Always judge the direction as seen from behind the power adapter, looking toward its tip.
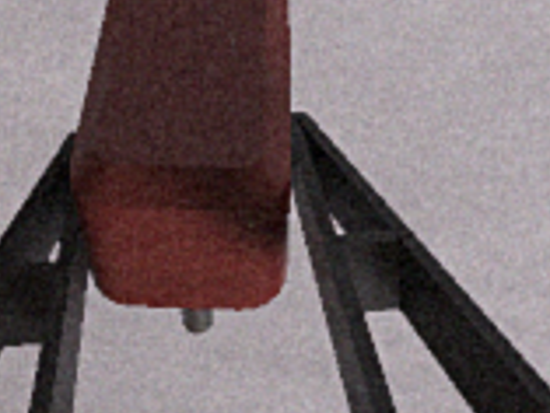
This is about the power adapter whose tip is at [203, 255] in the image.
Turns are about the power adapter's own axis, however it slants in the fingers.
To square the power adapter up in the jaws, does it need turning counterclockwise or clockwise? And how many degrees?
counterclockwise, 8.1 degrees
